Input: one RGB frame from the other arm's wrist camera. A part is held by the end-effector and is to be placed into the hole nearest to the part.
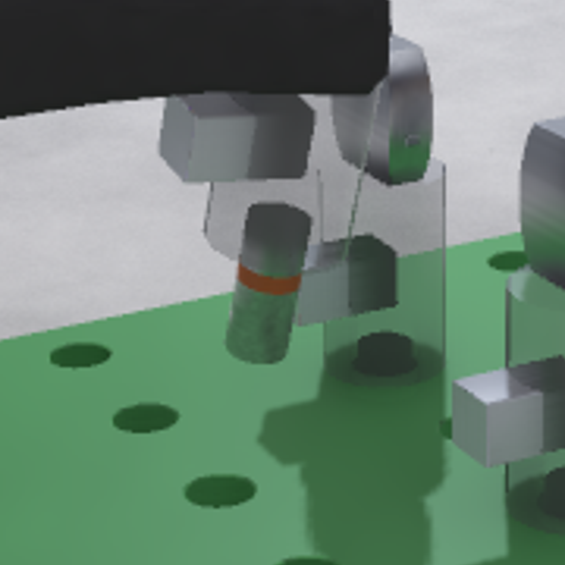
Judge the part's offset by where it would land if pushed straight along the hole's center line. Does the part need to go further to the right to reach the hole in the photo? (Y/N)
N

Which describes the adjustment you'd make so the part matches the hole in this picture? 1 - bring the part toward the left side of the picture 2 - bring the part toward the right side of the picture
1

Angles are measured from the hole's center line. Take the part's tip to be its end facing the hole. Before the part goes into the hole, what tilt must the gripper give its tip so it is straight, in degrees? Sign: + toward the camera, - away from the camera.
+6°

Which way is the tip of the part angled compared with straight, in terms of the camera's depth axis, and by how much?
Away from the camera, 6°

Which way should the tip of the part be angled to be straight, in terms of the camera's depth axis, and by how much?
Toward the camera, 6°

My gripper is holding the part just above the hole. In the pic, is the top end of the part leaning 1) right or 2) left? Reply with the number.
1

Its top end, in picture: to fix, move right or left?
left

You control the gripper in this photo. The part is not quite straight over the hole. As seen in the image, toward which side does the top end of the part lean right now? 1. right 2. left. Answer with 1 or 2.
1
